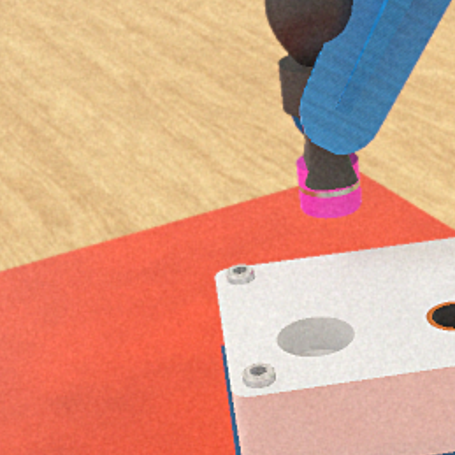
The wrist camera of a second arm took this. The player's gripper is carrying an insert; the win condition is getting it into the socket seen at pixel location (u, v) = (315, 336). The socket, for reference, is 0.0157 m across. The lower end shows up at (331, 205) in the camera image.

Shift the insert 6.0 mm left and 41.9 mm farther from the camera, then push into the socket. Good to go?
Not yet. That move goes the wrong way. Shift the insert 6.0 mm left and 41.9 mm closer to the camera. Then slide it straight in.
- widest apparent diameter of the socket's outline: 78 px
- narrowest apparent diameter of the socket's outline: 39 px
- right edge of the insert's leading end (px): (360, 203)
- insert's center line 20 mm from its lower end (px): (323, 120)
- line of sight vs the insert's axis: 66.2°
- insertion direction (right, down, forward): [0.06, 0.82, 0.56]
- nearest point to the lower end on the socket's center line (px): (311, 296)
